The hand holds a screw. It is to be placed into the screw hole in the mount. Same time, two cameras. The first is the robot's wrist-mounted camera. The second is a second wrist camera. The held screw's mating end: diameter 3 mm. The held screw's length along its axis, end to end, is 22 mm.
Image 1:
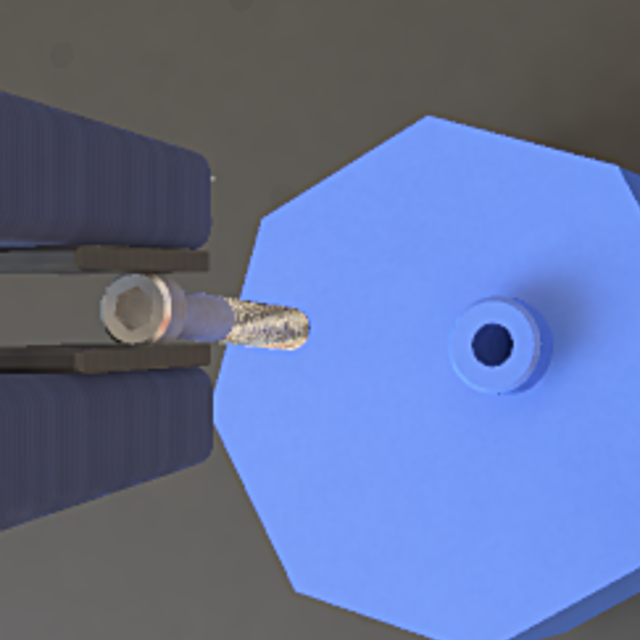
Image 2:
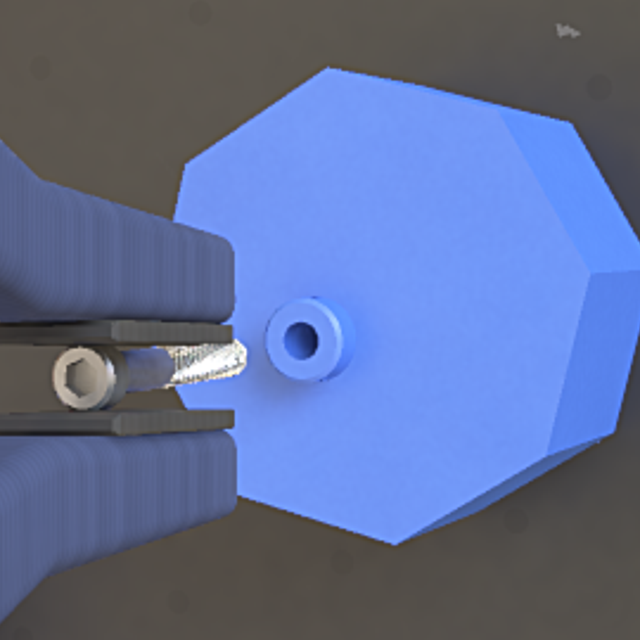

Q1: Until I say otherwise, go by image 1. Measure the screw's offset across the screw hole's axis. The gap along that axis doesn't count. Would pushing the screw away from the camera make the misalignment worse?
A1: Yes
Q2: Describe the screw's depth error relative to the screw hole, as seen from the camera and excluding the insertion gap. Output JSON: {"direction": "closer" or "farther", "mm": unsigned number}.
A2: {"direction": "farther", "mm": 5.5}
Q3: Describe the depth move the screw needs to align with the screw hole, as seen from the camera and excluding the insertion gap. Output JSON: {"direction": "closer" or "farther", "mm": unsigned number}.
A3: {"direction": "closer", "mm": 5.5}
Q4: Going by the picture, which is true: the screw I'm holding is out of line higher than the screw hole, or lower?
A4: lower
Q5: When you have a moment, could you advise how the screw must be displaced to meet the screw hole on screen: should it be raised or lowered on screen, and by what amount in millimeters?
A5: Raised, 0.7 mm
